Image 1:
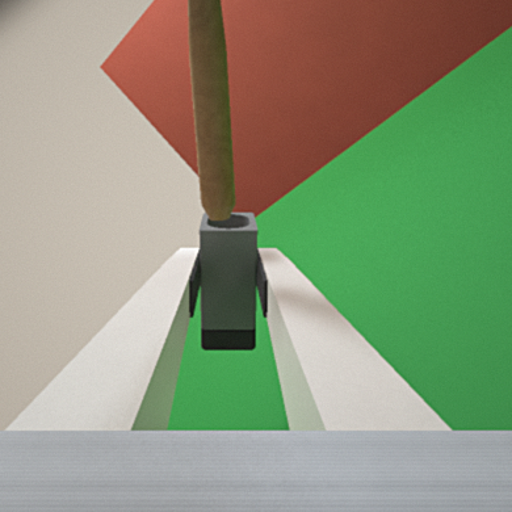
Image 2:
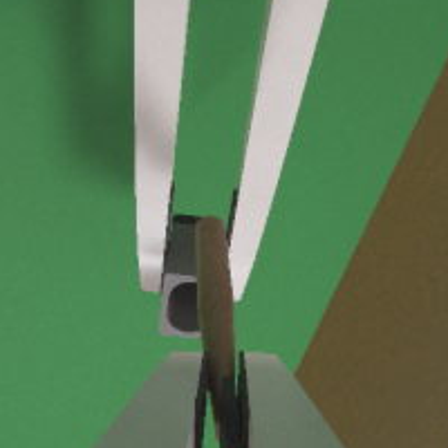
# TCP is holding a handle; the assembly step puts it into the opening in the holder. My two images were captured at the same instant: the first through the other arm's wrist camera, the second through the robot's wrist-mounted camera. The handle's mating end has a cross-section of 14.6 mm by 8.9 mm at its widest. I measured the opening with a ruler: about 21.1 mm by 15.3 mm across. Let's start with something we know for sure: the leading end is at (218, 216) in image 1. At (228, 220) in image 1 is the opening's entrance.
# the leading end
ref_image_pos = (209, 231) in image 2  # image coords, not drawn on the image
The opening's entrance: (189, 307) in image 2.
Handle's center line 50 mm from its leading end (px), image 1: (204, 14)
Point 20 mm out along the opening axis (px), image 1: (228, 165)
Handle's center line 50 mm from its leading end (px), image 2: (217, 331)
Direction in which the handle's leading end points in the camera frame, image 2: [-0.07, -0.55, 0.83]
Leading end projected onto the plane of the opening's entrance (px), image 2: (210, 215)
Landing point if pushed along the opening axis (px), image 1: (219, 253)
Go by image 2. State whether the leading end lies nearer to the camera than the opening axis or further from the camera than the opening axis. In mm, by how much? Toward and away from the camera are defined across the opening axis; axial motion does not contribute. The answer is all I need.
Nearer, 36 mm
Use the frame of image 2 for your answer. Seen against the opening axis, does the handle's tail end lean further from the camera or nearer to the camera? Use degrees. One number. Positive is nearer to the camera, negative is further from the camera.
0
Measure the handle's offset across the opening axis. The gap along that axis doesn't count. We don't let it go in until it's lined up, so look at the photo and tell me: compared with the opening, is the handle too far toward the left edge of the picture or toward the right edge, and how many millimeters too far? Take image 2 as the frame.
Toward the right edge, 5 mm
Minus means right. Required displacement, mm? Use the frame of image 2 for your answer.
5 mm
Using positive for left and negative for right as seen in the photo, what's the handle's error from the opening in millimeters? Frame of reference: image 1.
+3 mm
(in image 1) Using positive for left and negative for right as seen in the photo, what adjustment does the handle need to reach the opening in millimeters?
-3 mm
